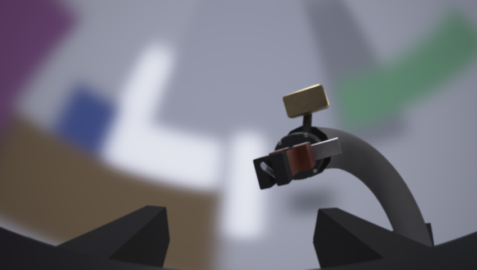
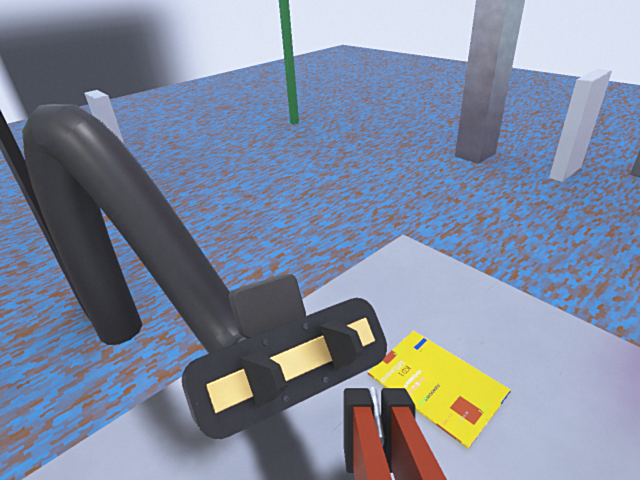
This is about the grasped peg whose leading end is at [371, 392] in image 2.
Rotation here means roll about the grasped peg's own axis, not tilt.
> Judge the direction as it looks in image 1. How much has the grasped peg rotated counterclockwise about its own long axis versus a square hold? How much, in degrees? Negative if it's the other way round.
19.6

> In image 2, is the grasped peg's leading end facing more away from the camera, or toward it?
Away
